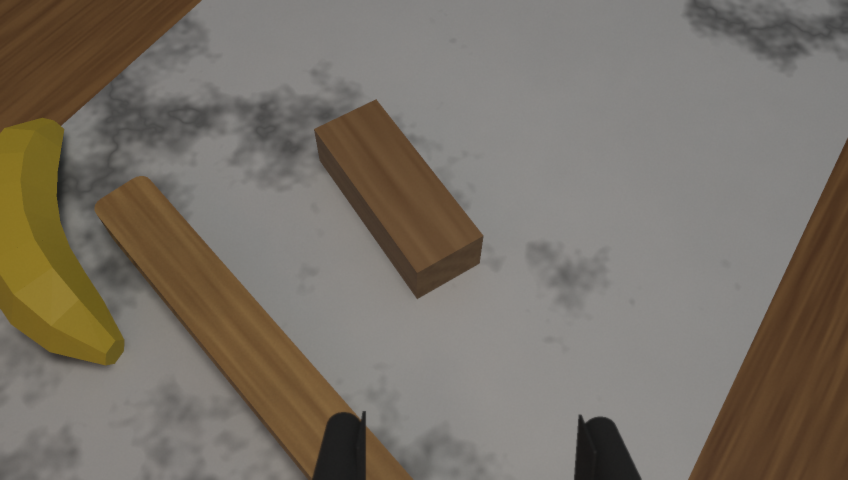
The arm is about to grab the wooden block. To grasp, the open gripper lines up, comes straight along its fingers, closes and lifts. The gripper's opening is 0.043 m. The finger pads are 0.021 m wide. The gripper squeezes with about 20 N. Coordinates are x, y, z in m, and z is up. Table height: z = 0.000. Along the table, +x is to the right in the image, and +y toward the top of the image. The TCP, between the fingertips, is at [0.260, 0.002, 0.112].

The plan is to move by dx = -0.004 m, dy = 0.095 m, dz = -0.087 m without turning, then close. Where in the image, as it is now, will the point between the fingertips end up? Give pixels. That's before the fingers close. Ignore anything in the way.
[438, 258]

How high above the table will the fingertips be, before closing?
0.026 m

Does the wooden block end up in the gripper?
No
